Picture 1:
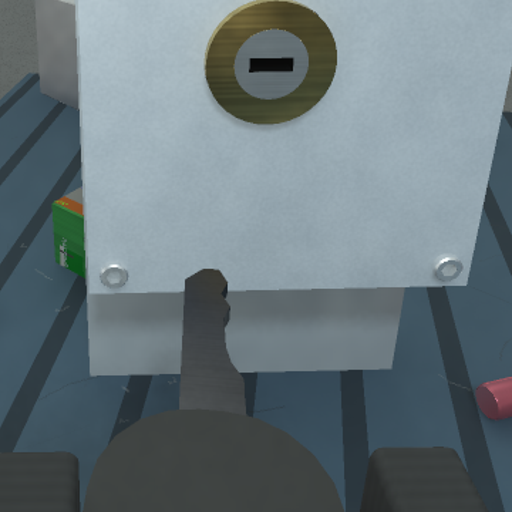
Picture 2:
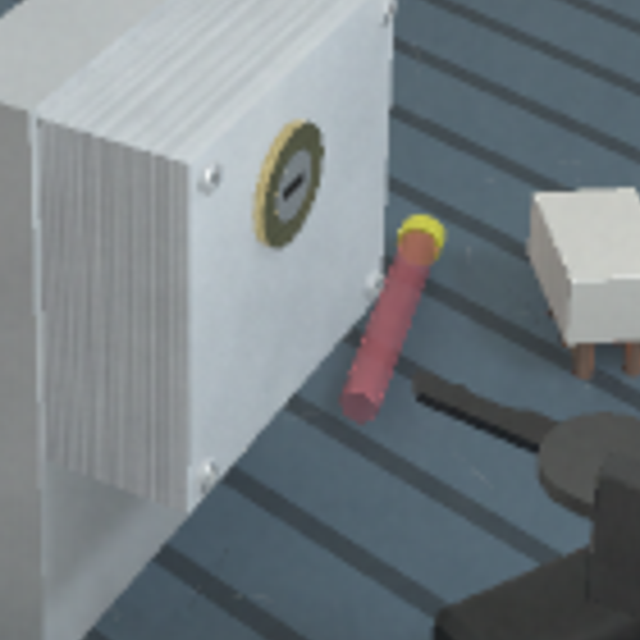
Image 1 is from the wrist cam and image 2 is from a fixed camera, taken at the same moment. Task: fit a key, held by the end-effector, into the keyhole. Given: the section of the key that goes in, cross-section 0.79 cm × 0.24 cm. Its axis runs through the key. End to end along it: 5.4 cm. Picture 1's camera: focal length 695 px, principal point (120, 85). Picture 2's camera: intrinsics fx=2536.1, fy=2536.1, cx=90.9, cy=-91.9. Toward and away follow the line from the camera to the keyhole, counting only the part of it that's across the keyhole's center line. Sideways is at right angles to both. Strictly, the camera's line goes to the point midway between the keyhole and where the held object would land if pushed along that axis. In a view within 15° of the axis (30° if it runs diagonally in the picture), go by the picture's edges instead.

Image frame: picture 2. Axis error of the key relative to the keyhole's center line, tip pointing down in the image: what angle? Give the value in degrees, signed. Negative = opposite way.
-4
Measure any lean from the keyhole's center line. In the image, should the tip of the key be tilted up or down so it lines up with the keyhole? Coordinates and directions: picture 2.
down
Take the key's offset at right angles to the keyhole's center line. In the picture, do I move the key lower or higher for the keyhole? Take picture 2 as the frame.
Move it higher in the picture.
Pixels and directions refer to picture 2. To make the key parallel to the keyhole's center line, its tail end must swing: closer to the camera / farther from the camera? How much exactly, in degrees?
6° farther
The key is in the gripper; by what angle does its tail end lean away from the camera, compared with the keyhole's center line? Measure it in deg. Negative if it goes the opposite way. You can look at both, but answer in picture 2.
-6
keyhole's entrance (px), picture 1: (271, 64)
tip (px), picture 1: (210, 275)
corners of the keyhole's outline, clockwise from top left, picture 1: (249, 58), (293, 57), (292, 71), (249, 72)
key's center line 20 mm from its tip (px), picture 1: (211, 372)
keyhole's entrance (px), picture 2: (293, 185)
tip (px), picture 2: (414, 379)
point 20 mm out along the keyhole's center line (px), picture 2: (391, 215)
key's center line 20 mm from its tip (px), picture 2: (511, 422)
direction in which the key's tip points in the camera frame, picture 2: [-0.78, -0.27, 0.57]
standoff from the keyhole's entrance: 32.7 mm
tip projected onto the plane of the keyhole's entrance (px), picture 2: (254, 325)
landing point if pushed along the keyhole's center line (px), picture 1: (188, 172)
